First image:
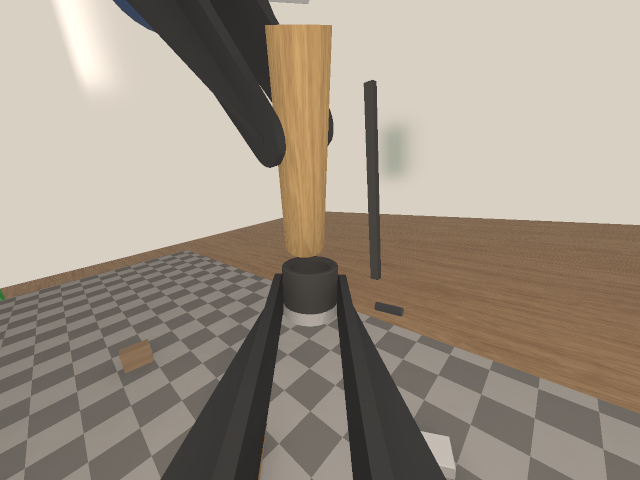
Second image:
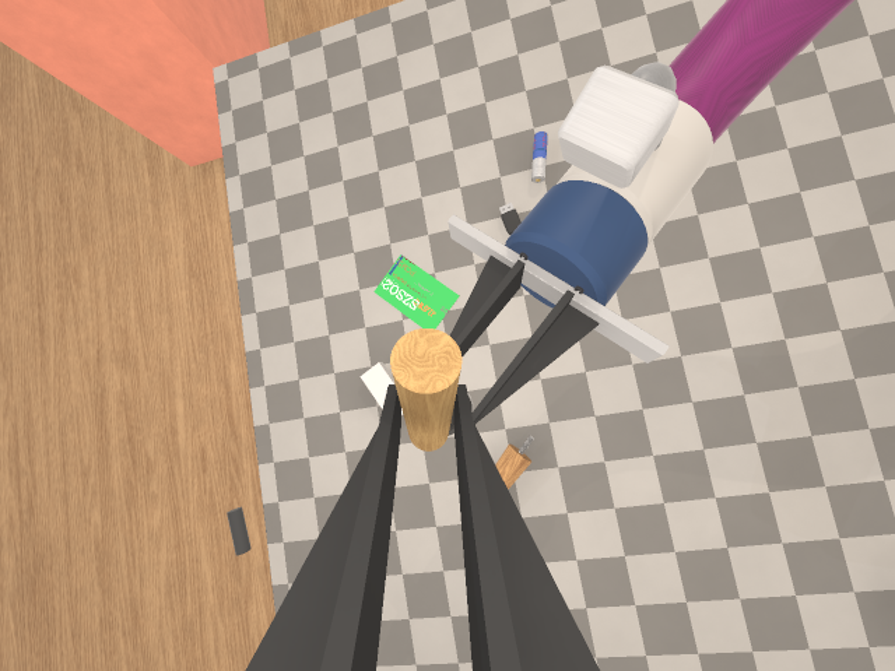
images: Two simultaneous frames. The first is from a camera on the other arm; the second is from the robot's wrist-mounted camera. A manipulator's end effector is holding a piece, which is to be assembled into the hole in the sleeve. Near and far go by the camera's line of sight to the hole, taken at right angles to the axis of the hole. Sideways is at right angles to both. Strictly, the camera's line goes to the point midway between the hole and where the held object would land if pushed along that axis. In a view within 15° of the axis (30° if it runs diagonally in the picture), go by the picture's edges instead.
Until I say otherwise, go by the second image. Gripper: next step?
Swing the piece's back end 14 degrees toward the bottom of the picture and 21 degrees to the far side, pivoting on its tip. Move the piece 7.3 mm toward the top of the picture and 6.4 mm to the near side. Then slide it straight in.
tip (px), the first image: (304, 244)
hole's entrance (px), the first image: (309, 264)
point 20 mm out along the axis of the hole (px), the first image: (309, 221)
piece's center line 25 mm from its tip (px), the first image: (303, 199)
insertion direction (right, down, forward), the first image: [0.01, 0.96, 0.28]
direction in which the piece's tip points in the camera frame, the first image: [0.00, 0.76, 0.65]
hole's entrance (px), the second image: (439, 410)
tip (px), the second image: (428, 430)
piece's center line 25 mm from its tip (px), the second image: (428, 416)
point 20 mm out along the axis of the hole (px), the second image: (428, 413)
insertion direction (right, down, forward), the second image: [0.25, 0.12, 0.96]
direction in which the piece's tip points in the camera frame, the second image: [-0.01, 0.45, 0.89]
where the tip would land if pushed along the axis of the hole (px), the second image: (432, 429)
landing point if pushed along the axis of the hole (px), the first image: (305, 257)
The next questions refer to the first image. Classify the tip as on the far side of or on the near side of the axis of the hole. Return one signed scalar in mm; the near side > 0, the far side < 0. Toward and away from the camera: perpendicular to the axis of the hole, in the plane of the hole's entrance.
-9.4
